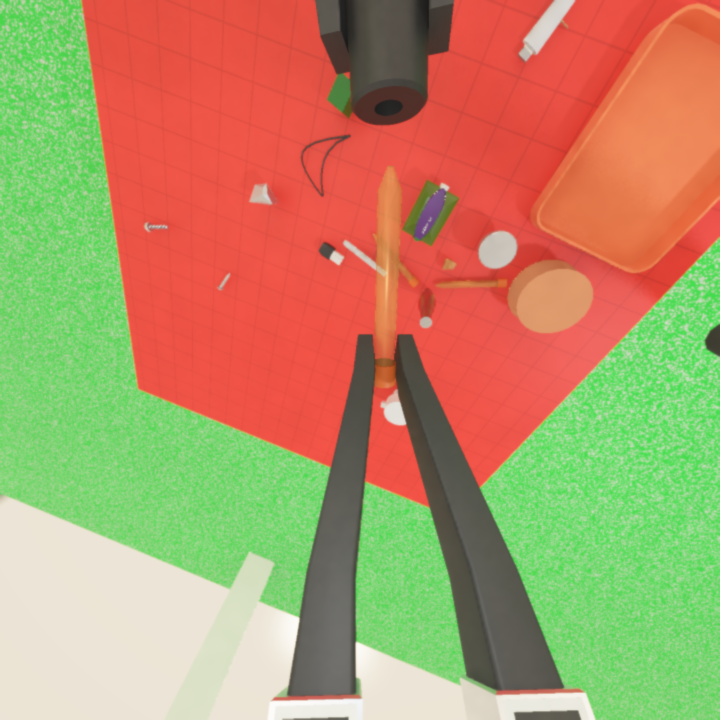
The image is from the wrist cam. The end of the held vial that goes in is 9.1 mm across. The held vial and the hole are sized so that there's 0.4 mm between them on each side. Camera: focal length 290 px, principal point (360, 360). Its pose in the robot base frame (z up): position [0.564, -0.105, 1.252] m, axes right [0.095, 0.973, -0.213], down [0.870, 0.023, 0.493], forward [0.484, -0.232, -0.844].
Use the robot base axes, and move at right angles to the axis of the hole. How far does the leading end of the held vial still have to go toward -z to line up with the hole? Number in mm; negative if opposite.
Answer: 2.3

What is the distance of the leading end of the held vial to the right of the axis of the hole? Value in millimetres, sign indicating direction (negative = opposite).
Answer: 0.4

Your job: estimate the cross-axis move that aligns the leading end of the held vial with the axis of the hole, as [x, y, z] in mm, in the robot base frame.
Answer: [0.6, -0.7, -2.3]

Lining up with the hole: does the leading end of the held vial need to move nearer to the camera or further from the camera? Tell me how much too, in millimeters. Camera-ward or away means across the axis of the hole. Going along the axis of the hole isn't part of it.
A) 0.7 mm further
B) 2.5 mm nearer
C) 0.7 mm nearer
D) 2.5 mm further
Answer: D

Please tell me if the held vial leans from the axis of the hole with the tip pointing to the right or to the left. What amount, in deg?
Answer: right, 3°

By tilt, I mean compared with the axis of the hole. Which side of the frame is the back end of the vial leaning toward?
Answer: Left

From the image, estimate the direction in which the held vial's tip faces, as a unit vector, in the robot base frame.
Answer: [-0.99, 0.07, -0.14]

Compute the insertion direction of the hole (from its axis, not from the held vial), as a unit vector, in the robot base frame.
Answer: [-0.97, -0.01, -0.24]

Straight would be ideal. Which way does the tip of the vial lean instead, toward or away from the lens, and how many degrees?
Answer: Toward the lens, 6°
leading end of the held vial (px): (390, 166)
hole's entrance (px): (388, 108)
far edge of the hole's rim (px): (388, 115)
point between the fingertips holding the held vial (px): (383, 349)
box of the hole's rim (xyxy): [374, 99, 402, 115]
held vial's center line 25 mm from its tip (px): (388, 242)
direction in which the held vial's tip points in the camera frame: [0.00, -0.93, -0.38]
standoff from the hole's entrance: 18.6 mm
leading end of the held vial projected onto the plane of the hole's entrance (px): (389, 104)
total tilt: 7°
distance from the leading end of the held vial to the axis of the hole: 2.5 mm
